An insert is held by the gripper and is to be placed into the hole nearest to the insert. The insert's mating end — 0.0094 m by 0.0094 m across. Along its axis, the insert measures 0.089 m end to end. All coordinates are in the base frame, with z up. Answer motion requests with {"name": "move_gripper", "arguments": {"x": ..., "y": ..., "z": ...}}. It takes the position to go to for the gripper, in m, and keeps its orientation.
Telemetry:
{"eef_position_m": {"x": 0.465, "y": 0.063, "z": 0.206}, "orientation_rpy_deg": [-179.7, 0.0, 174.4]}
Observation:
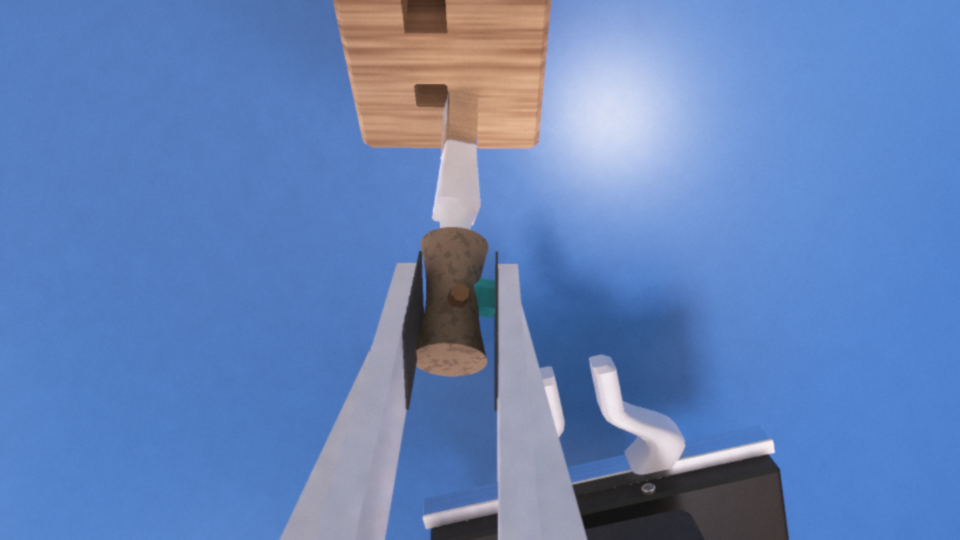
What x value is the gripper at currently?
0.465 m
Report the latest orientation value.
[-179.7, 0.0, 174.4]
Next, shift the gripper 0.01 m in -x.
{"name": "move_gripper", "arguments": {"x": 0.455, "y": 0.063, "z": 0.206}}
